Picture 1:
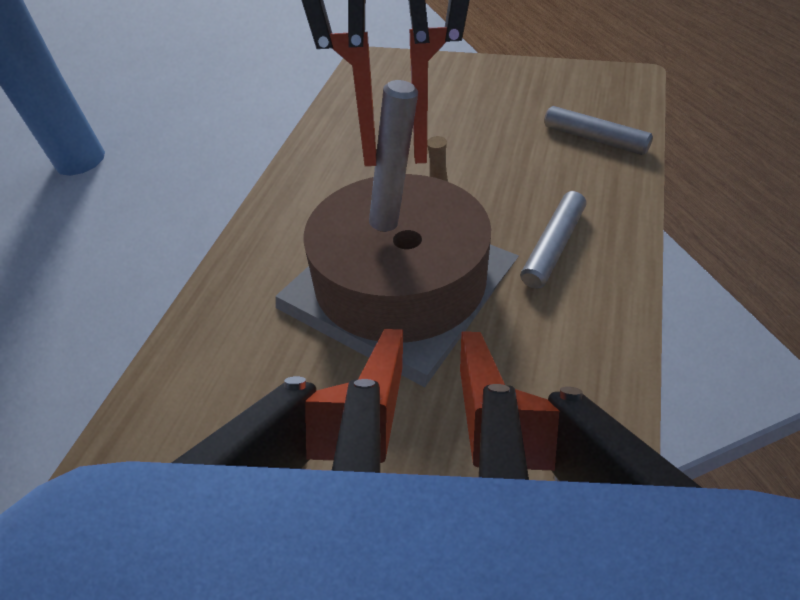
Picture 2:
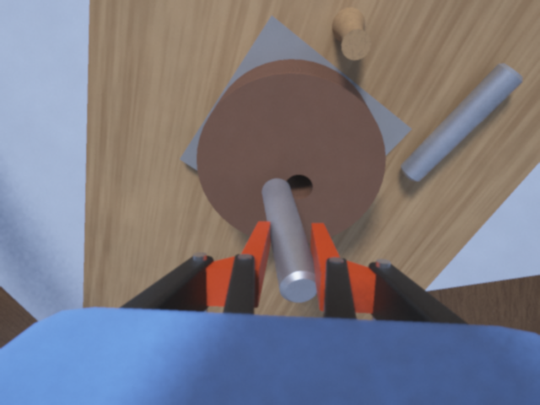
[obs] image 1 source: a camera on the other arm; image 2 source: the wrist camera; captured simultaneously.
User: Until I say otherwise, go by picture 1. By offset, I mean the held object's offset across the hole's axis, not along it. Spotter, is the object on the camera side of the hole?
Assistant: No

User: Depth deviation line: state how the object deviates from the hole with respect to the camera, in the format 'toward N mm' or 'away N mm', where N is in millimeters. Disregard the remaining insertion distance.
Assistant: away 3.4 mm

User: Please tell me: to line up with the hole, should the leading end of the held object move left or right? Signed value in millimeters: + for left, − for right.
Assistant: -13.6

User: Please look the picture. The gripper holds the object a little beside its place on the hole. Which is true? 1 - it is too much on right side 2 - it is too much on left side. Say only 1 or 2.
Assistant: 2

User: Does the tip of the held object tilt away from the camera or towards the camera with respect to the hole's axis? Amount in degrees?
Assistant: towards, 1°
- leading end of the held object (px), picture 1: [383, 224]
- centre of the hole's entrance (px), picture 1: [407, 239]
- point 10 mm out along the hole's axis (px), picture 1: [406, 226]
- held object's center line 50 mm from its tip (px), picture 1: [393, 148]
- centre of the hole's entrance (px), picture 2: [298, 187]
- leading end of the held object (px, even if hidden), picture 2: [275, 189]
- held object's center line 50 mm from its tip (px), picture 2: [288, 240]
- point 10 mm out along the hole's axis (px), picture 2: [298, 195]
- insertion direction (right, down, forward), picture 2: [0.06, -0.52, 0.85]
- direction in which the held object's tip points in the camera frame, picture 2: [-0.11, -0.51, 0.85]
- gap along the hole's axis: 9.5 mm
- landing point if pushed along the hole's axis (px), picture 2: [276, 181]
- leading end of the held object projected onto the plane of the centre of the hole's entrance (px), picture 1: [384, 237]
